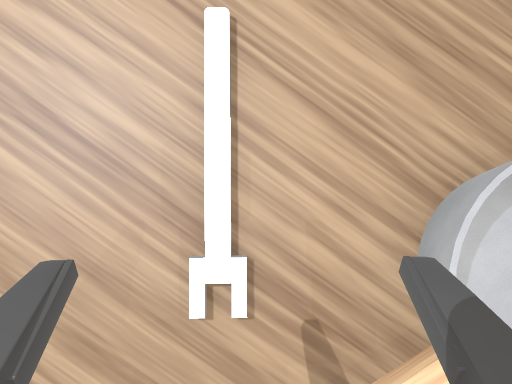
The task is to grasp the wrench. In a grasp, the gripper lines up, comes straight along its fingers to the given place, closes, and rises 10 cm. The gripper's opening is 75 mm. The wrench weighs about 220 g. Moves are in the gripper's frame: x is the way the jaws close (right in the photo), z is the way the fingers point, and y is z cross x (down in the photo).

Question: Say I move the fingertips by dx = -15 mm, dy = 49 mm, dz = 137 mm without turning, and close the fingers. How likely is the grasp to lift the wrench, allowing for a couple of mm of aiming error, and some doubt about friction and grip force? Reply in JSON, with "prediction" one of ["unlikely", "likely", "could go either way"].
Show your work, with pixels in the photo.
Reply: Open fingertips: (149, 163) and (279, 162)
Their height above the table: 12 mm
Way in: clear.
Between the pads: nothing. They close 2 mm short of it.
Answer: {"prediction": "unlikely"}
